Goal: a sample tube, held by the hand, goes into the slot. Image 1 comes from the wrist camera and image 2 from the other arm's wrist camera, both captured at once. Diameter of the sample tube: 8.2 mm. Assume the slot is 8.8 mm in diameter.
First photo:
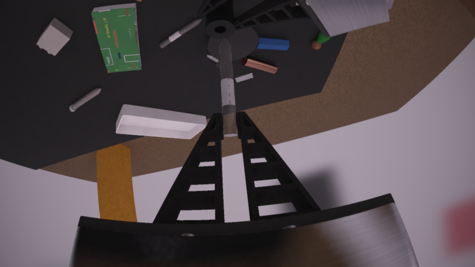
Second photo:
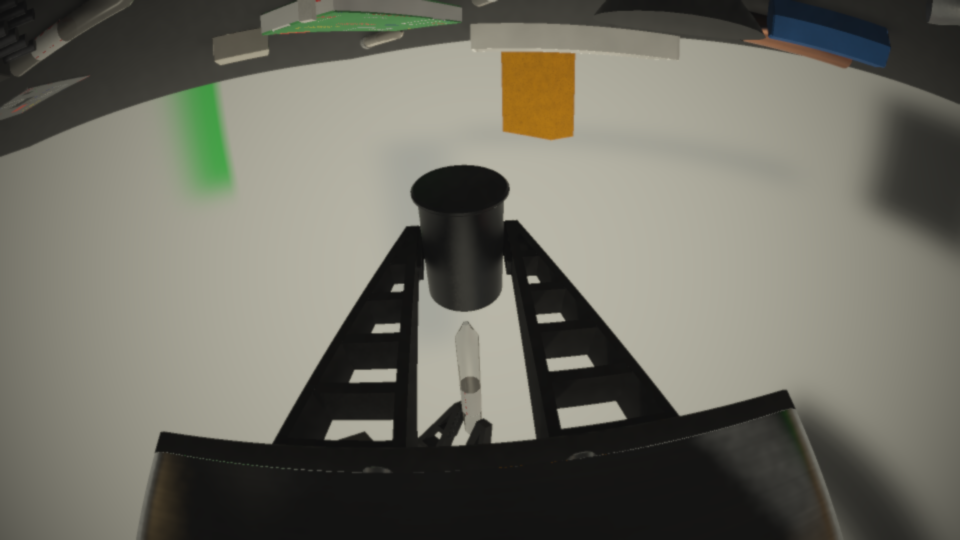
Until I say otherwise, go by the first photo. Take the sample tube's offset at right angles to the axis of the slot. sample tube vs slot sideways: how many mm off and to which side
3 mm, right

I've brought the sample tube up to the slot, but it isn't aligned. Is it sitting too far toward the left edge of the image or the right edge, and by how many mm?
The right edge, 3 mm

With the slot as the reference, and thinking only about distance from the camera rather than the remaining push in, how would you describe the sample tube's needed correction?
Further from the camera

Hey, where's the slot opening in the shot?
(220, 30)

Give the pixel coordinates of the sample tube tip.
(224, 38)

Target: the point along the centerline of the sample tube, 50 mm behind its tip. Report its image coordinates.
(228, 101)

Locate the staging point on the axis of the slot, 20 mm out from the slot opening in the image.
(221, 50)

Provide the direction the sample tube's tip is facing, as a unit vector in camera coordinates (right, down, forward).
[-0.07, -0.97, 0.21]

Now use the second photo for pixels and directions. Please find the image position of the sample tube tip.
(465, 323)

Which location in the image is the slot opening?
(465, 286)

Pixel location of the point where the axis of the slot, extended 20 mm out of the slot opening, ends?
(468, 329)

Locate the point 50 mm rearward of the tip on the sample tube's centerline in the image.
(471, 403)

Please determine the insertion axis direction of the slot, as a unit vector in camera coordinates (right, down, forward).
[-0.02, -0.76, -0.64]

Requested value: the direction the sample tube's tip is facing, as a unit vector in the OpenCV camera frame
[-0.02, -0.76, -0.64]

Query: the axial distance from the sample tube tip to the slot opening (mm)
12 mm

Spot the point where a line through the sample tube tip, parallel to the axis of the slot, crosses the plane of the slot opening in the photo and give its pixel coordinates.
(464, 296)

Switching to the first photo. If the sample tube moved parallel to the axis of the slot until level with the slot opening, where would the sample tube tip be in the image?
(223, 27)
